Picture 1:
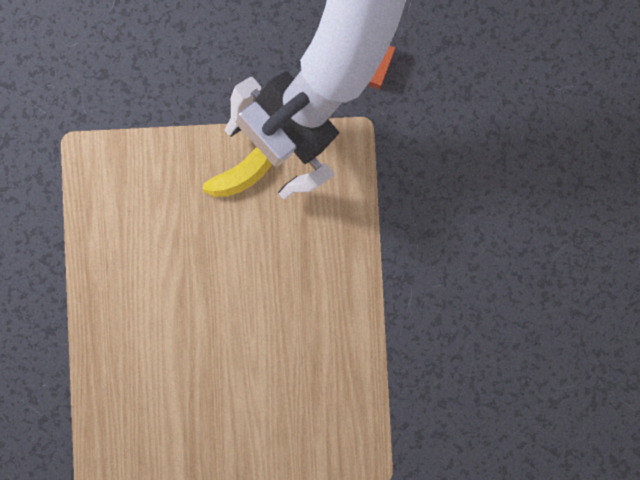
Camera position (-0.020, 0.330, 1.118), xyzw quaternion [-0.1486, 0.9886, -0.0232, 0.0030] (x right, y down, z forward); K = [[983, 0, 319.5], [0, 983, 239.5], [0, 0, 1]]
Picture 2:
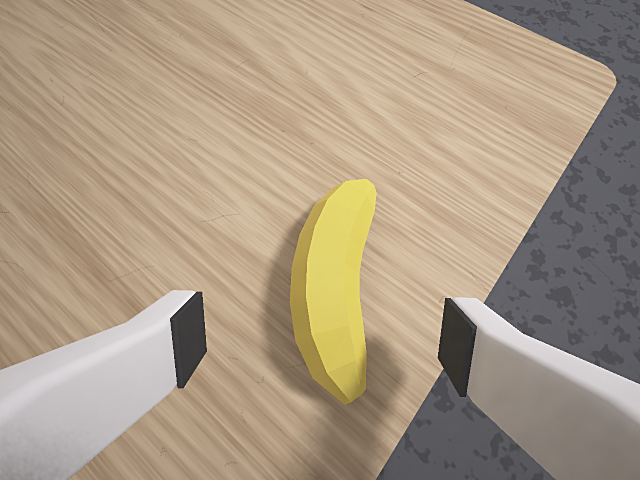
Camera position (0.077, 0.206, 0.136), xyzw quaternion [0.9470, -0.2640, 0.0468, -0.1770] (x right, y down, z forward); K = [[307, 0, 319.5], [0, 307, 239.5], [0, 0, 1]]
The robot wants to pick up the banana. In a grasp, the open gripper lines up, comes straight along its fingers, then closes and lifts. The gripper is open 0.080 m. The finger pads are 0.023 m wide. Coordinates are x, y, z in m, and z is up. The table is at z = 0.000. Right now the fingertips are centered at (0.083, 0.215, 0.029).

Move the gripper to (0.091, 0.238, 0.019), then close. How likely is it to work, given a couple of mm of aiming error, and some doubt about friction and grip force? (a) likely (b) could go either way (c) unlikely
b

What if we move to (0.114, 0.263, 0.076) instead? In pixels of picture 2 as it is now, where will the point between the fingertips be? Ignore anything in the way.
(331, 81)

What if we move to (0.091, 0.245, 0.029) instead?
(299, 241)
